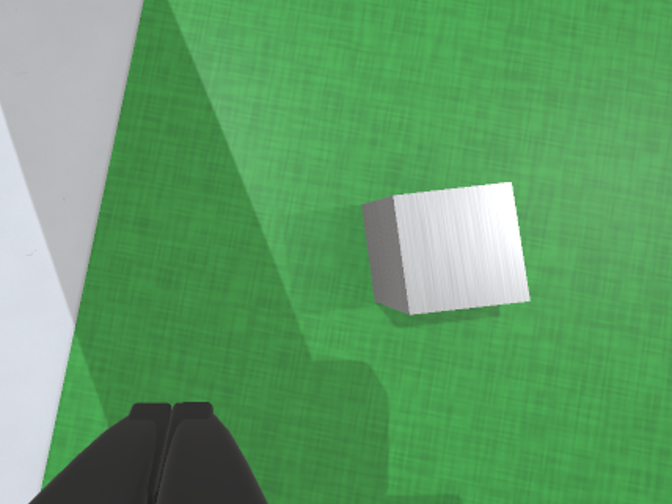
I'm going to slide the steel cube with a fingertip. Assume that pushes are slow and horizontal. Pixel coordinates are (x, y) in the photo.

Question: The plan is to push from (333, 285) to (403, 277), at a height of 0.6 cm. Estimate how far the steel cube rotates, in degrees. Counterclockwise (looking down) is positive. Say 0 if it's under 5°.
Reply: 29
